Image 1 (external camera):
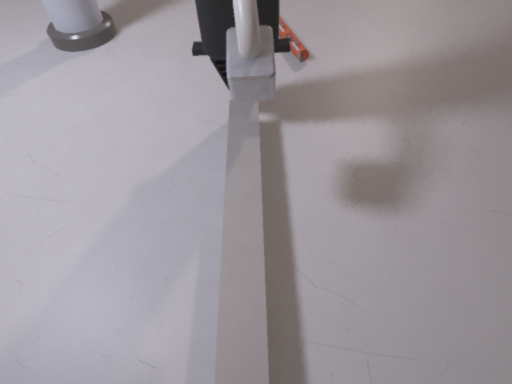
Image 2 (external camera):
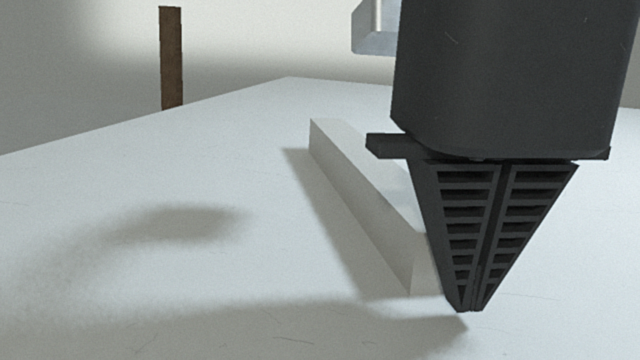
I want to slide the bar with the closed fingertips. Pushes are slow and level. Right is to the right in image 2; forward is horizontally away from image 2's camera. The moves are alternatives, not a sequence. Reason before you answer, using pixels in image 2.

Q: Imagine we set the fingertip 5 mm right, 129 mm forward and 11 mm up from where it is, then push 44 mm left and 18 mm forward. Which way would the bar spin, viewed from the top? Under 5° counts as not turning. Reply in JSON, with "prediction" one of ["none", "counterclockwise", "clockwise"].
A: Center of mass: [364, 177]
Path: [421, 182] to [349, 169]
Looking along the push, its line passes 1 mm right of the center of mass.
That leaves almost no lever to turn it.
Answer: {"prediction": "none"}

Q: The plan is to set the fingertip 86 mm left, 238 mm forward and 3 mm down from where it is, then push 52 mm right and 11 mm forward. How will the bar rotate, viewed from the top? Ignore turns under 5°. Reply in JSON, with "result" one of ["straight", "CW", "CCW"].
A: Center of mass: [364, 177]
Path: [285, 151] to [347, 152]
Looking along the push, its line passes 106 mm left of the center of mass.
Pushing on the left turns it clockwise.
Answer: {"result": "CW"}

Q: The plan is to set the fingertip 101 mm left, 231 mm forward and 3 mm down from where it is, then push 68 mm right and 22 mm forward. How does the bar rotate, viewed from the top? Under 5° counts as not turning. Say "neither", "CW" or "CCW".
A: Center of mass: [364, 177]
Path: [266, 152] to [348, 150]
Looking along the push, its line passes 107 mm left of the center of mass.
Pushing on the left turns it clockwise.
Answer: CW

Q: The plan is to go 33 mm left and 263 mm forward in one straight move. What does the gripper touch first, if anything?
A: Path of the gripper's tip: [463, 305] to [347, 145]
Height above the table: 7 mm to 7 mm
After 13 mm, a finger hits the bar at [478, 230].
Answer: The bar

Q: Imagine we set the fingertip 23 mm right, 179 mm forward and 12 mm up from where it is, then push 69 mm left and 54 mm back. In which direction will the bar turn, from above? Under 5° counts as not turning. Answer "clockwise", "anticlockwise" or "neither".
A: Center of mass: [364, 177]
Path: [431, 161] to [338, 177]
Looking along the push, its line passes 2 mm left of the center of mass.
That leaves almost no lever to turn it.
Answer: neither
